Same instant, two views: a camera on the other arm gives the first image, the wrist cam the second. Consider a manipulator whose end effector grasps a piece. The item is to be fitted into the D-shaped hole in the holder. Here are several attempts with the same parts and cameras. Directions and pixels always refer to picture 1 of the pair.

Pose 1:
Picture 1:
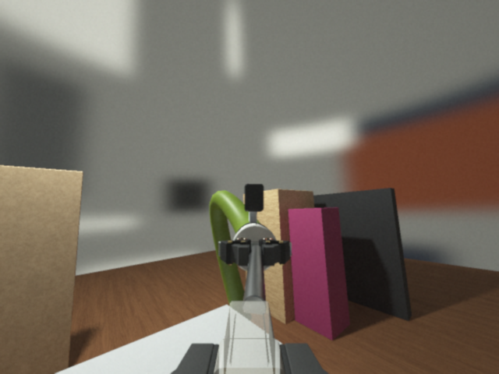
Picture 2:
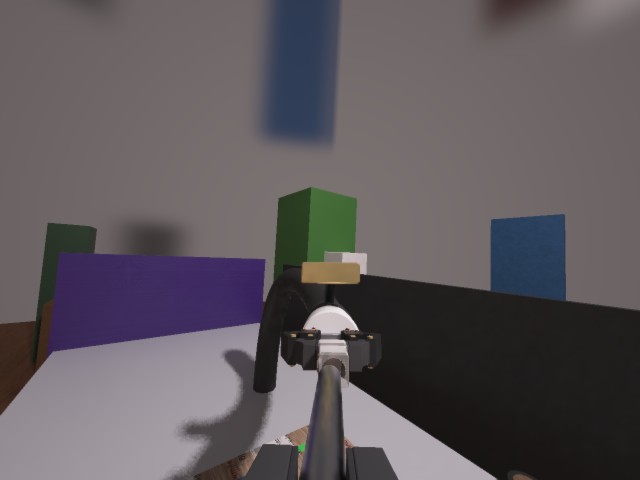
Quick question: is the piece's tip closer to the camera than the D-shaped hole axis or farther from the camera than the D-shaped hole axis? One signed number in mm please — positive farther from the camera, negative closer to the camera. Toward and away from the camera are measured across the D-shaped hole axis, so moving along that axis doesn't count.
0.1
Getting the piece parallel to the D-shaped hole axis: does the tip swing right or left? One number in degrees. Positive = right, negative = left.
3
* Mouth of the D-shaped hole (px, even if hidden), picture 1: [249, 320]
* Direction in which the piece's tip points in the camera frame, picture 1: [-0.05, -0.01, -1.00]
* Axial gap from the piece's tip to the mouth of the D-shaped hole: 10.0 mm

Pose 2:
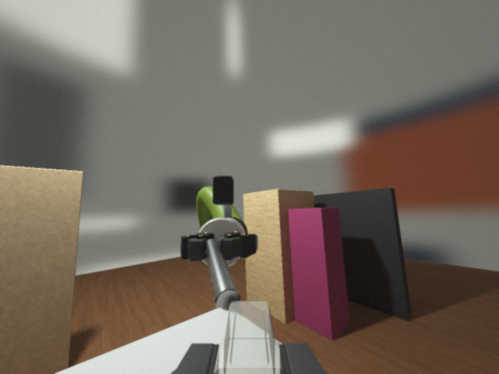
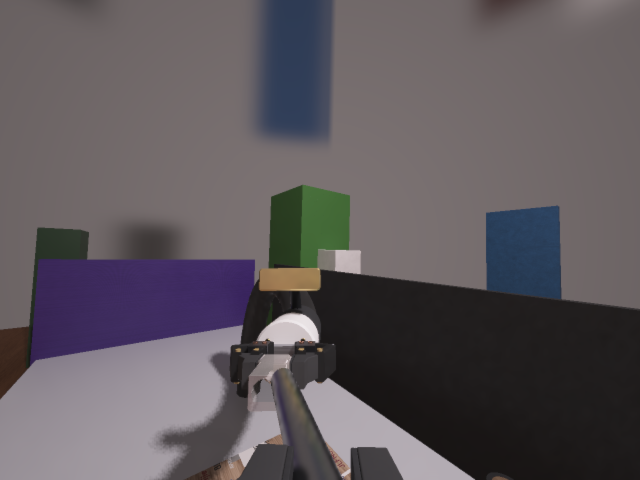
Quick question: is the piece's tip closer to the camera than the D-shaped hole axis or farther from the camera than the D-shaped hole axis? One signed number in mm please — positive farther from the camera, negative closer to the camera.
-7.2
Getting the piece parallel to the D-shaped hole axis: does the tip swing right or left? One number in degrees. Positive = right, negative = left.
-17
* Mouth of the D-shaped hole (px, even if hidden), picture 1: [249, 320]
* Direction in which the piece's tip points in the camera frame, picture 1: [0.29, 0.02, -0.96]
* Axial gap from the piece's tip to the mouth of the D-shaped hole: 2.0 mm

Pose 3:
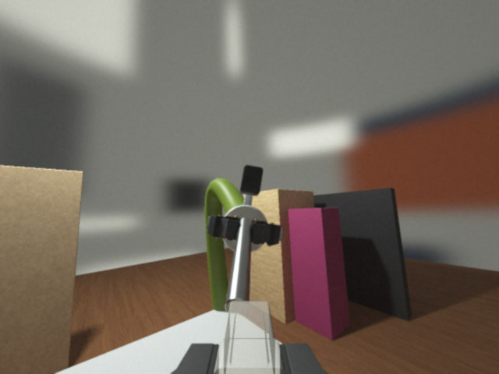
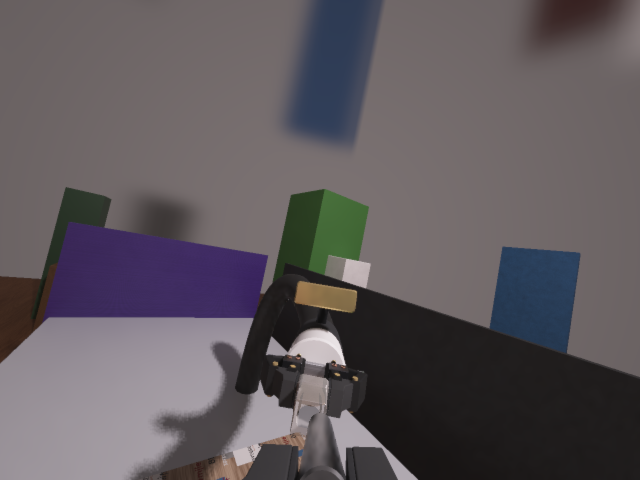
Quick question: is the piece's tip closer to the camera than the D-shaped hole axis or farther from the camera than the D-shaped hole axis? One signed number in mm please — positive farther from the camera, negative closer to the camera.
-0.7
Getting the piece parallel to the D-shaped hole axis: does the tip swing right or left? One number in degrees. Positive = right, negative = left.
1
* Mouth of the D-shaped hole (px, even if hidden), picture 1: [249, 320]
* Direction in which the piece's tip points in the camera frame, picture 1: [-0.03, 0.32, -0.95]
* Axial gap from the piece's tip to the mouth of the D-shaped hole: 7.8 mm

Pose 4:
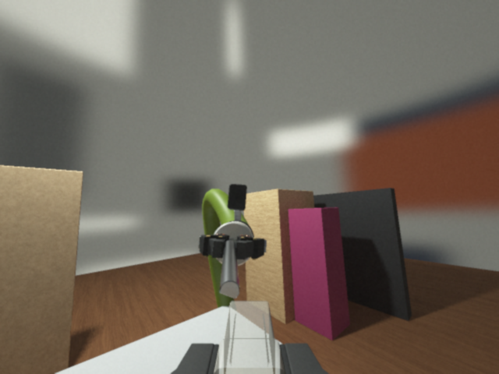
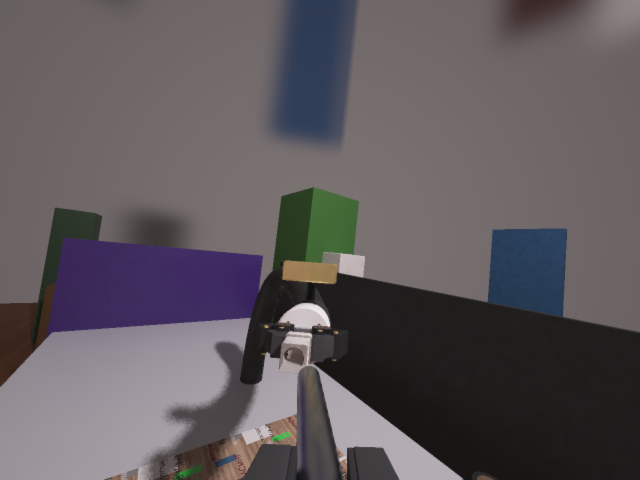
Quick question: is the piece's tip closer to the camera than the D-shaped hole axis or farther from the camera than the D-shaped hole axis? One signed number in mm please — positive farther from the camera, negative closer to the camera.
2.8
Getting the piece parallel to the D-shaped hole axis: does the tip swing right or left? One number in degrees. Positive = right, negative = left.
-6
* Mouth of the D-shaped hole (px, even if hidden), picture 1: [249, 320]
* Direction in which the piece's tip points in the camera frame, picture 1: [0.10, 0.01, -0.99]
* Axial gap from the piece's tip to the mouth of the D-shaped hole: 30.0 mm
